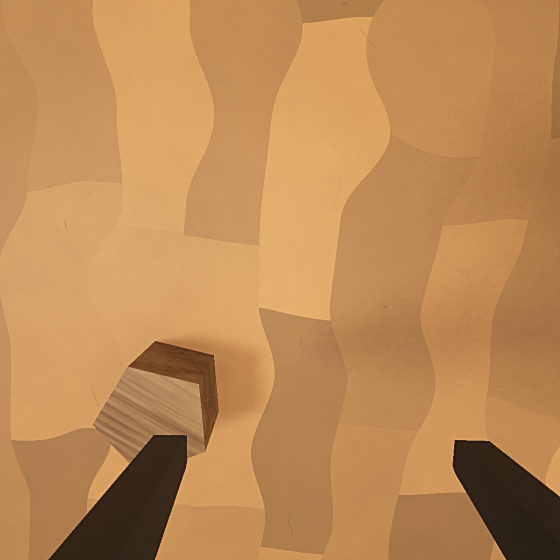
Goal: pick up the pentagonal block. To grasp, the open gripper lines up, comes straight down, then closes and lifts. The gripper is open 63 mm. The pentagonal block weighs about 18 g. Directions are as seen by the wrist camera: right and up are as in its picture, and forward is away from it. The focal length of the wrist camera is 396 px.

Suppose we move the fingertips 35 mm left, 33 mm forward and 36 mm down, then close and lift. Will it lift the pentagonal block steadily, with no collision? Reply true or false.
false

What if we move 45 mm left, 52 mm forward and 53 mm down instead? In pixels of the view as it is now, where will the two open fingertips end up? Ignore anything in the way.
(96, 532) and (267, 535)

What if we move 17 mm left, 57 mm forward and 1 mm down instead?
(177, 387) and (343, 390)

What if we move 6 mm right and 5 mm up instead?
(214, 429) and (480, 433)
